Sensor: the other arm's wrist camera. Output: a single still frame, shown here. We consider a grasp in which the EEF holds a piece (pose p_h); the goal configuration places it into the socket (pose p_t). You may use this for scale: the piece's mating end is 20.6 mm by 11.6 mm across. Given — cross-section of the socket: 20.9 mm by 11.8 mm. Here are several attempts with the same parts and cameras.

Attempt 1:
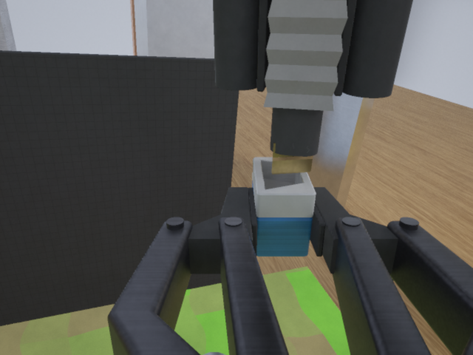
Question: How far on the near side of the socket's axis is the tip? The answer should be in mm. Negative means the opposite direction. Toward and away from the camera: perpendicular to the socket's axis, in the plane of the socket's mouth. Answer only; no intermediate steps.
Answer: -2.7
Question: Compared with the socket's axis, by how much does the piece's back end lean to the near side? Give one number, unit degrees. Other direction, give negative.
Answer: -1

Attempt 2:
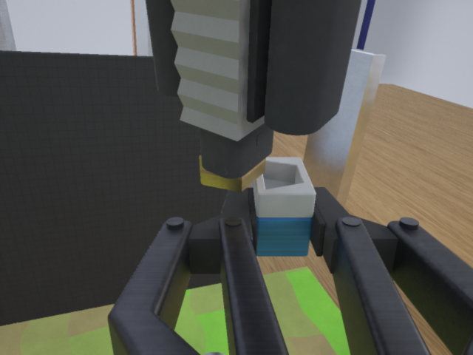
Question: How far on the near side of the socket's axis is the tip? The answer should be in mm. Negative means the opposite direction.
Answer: 6.3
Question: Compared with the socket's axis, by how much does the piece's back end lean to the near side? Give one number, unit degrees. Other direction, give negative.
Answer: 9
